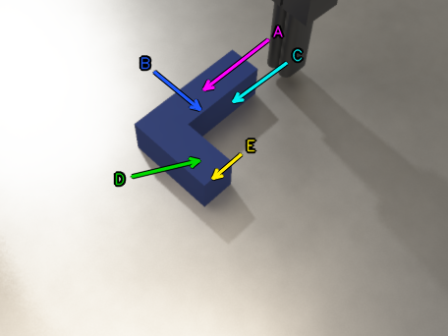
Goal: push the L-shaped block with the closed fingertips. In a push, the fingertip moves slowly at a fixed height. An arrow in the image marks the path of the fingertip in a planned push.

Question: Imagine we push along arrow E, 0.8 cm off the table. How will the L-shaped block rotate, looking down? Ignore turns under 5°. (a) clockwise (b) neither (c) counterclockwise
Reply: a
